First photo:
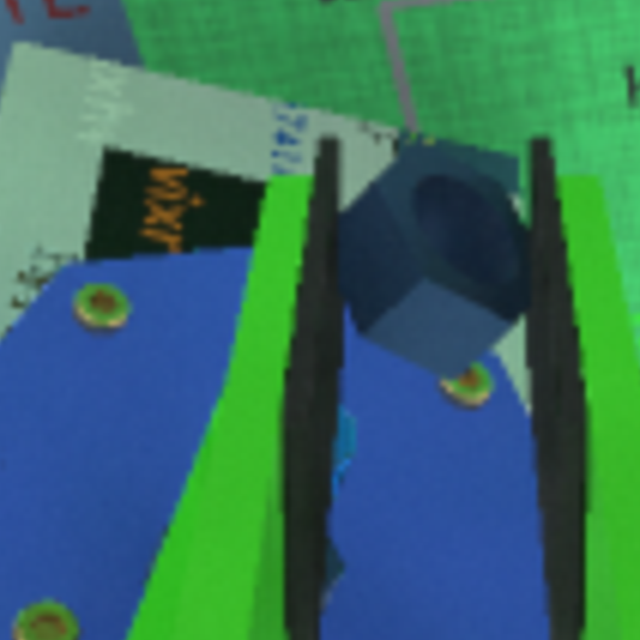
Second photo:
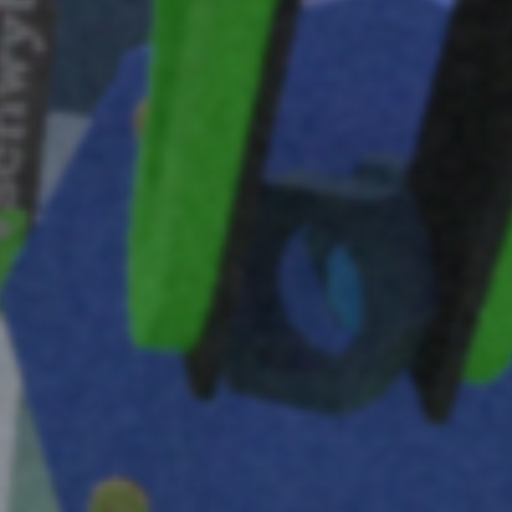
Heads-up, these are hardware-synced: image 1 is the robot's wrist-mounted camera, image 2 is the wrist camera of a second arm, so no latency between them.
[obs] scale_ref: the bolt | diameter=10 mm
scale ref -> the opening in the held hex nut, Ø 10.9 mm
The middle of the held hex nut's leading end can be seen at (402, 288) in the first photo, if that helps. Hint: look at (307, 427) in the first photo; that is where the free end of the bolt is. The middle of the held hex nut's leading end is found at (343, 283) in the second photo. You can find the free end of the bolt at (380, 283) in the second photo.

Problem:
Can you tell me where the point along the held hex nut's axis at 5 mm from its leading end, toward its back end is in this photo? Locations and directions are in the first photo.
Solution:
(439, 253)
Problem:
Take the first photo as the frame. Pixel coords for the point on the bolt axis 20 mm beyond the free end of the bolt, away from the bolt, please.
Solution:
(370, 282)
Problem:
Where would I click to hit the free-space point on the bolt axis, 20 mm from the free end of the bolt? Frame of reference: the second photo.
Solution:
(361, 326)
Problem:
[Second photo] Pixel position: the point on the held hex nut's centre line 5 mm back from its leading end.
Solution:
(314, 292)
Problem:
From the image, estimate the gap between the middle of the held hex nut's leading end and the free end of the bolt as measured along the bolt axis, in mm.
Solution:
24.2 mm
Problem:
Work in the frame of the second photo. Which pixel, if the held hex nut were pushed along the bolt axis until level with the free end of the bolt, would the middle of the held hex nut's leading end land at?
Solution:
(368, 237)
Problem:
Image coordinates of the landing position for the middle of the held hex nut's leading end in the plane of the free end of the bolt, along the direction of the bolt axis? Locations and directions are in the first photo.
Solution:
(323, 465)
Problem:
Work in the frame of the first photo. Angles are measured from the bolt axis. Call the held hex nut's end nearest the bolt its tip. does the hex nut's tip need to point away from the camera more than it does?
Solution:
yes
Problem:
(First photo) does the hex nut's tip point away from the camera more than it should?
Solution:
no
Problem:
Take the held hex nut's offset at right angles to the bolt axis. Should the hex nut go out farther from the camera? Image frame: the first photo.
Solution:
Yes
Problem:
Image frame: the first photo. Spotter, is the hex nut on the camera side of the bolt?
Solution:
Yes
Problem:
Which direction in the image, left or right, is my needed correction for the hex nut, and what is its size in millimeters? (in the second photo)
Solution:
Right, 1.1 mm
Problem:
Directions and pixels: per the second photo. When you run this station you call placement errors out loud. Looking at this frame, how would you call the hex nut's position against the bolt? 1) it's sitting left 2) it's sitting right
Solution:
1
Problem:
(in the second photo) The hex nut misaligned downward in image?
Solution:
No
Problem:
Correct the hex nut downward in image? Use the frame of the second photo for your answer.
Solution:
Yes
